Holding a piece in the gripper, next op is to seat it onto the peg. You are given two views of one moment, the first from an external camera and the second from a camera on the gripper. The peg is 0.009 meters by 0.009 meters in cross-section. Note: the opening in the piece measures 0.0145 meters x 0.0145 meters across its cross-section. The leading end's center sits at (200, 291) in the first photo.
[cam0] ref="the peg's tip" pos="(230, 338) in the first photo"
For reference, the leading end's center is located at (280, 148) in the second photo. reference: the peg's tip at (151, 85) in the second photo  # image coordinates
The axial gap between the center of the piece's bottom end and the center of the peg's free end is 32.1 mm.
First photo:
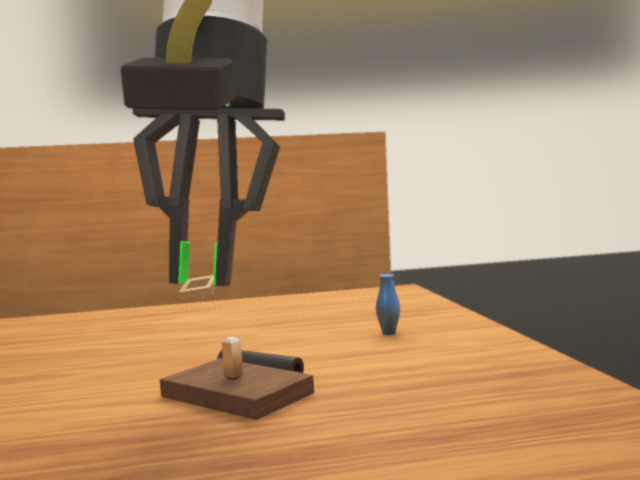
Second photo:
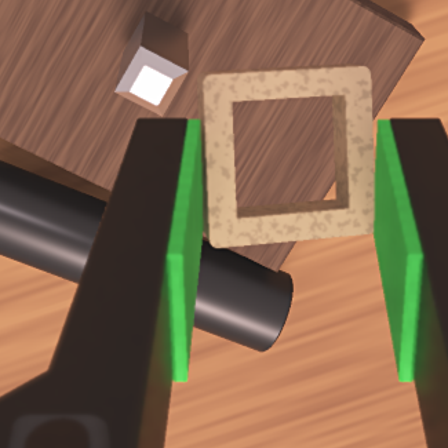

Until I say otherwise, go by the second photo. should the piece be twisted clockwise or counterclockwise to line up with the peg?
clockwise

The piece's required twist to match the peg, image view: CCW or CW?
CW

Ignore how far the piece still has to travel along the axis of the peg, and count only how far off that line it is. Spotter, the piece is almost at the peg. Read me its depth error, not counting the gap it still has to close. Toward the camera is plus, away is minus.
+0.7 mm

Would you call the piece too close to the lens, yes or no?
Yes

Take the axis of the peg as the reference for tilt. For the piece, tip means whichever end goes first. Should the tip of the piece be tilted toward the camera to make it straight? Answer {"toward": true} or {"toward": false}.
{"toward": true}

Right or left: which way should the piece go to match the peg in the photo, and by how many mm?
Left, 18.1 mm

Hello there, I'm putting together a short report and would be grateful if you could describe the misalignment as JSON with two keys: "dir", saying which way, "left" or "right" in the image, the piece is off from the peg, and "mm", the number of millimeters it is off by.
{"dir": "right", "mm": 18.1}
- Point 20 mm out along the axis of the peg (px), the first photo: (229, 308)
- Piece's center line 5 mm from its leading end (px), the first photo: (198, 284)
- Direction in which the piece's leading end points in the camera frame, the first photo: [0.20, 0.92, 0.32]
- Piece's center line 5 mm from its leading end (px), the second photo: (289, 154)
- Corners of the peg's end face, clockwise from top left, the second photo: (144, 65), (171, 79), (157, 105), (130, 91)
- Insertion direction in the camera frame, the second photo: [-0.08, -0.27, 0.96]
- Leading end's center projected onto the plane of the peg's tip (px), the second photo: (261, 73)
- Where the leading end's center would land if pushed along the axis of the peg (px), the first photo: (204, 339)

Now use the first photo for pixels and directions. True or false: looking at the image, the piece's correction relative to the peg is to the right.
True

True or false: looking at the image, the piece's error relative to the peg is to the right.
False
